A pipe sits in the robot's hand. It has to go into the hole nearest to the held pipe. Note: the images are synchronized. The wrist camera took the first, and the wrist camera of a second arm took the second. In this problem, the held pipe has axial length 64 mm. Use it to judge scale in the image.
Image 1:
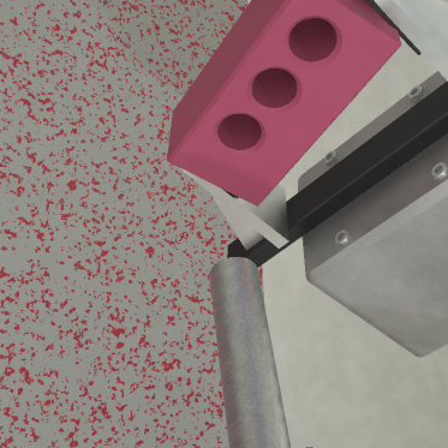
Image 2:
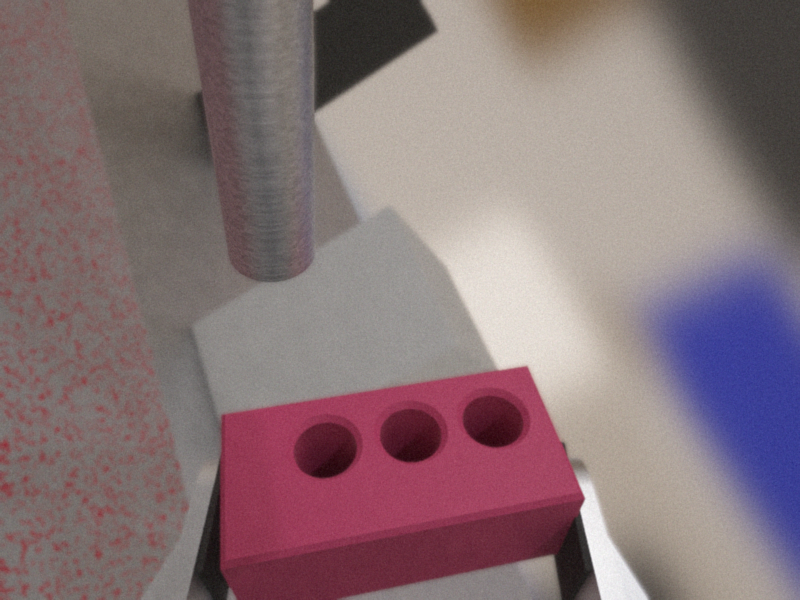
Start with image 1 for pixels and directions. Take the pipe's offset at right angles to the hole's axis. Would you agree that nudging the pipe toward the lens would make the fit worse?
No
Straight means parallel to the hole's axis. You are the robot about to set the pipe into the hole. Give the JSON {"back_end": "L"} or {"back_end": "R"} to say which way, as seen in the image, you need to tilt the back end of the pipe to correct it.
{"back_end": "L"}
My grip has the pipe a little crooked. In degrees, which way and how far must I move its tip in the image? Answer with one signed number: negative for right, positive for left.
-6.7°
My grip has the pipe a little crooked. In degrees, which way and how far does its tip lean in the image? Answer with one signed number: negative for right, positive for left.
6.7°
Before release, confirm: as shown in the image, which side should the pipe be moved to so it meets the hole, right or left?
Right
